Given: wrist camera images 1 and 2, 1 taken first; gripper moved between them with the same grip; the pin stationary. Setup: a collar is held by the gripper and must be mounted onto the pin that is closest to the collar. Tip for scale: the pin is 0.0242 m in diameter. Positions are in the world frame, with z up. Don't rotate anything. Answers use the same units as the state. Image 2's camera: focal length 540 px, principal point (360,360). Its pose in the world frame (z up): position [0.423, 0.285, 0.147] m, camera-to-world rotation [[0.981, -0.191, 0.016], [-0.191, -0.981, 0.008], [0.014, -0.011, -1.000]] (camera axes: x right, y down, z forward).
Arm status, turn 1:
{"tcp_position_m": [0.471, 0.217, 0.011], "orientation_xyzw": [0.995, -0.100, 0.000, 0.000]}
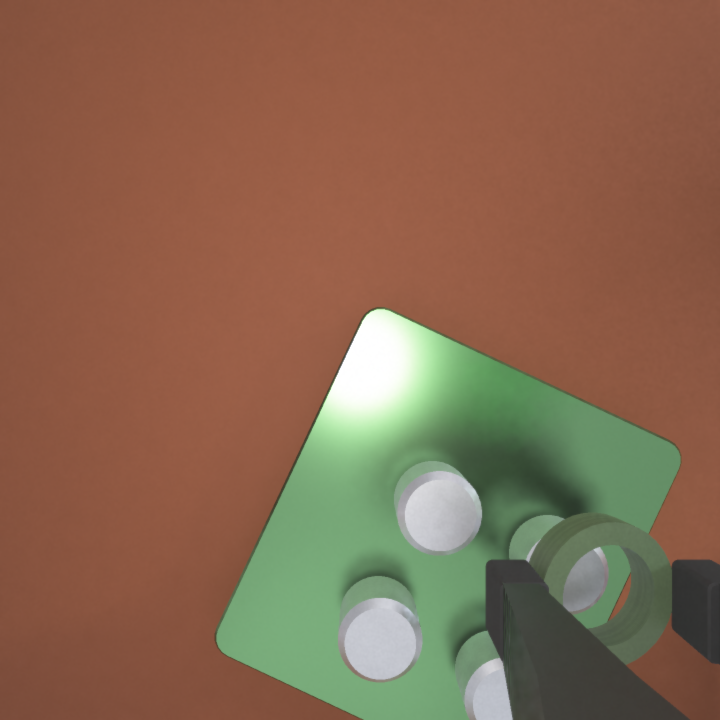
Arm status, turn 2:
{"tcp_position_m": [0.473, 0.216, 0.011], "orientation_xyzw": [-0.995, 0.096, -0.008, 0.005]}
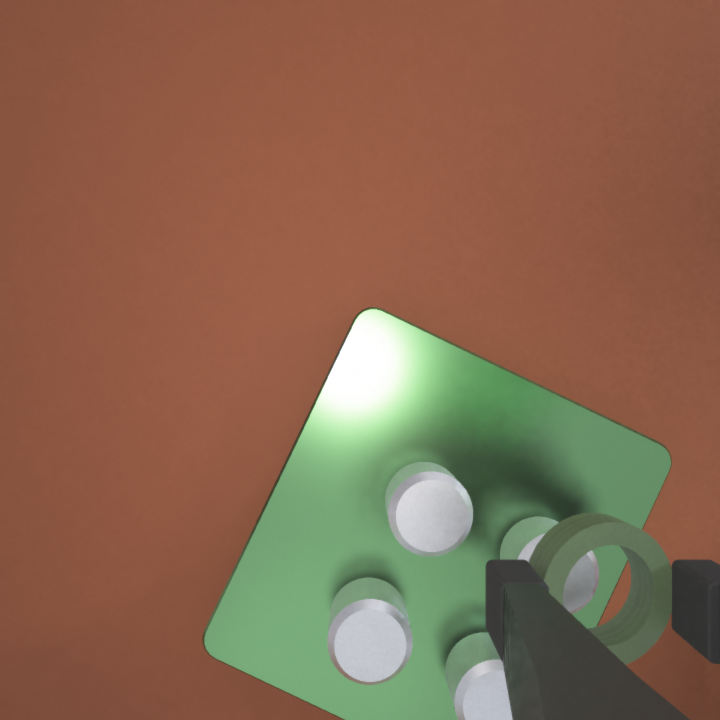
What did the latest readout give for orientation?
[-0.995, 0.096, -0.008, 0.005]

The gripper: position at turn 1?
[0.471, 0.217, 0.011]
